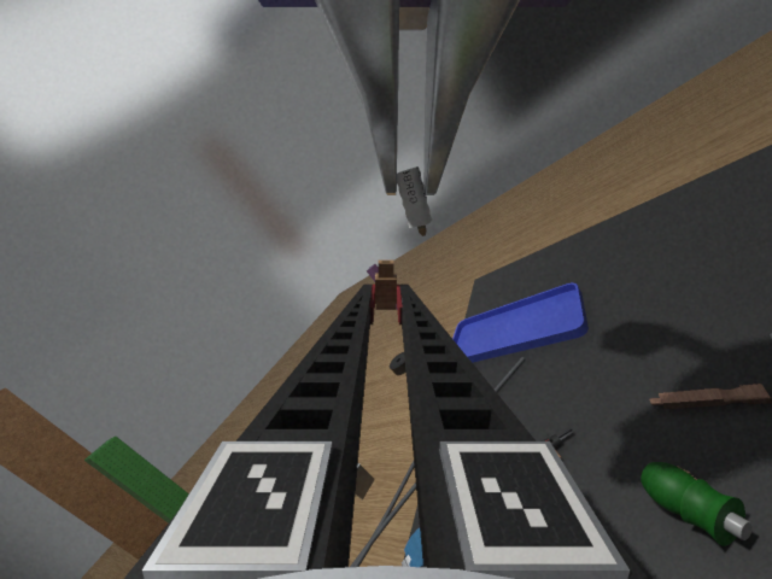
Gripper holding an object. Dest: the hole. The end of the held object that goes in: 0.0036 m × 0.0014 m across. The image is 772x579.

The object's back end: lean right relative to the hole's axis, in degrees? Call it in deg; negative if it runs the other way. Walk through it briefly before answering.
Tip at [423, 235]
30 mm back along its center line: [406, 171]
If it were straight, that would be at [427, 168]
The difference has a component of 20.7 px left
At about 2.31 px/mm, that's 20.7 / 2.31 = 9.0 mm
Its back end leans asin(9.0 / 30) = 17° that way, so its tip points right
Final answer: -17
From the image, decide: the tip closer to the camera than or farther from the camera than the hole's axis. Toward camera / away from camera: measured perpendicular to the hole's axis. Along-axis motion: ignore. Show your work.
Tip at [423, 235], hole at [385, 261]
Gap along the axis ≈ 10.8 mm
Pushed straight in, it lands at [422, 257]
Its miss has a component of 5.0 px farther from the camera
Scale that way ≈ 0.69 px/mm
Offset = 5.0 / 0.69 = 7.2 mm
Final answer: Farther
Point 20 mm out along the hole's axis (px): [385, 219]
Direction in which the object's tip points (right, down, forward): [0.30, 0.87, 0.40]
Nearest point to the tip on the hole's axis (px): [385, 239]
